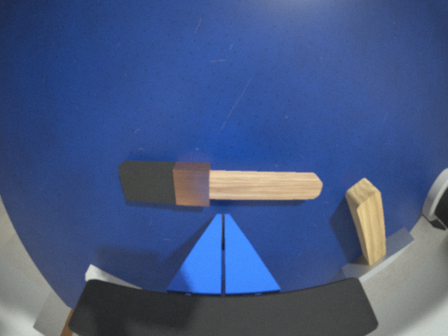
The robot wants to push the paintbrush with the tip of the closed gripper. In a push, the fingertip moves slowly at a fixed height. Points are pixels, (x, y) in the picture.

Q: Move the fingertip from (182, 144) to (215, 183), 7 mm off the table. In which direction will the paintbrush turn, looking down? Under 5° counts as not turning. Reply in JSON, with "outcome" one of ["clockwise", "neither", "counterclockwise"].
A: {"outcome": "neither"}
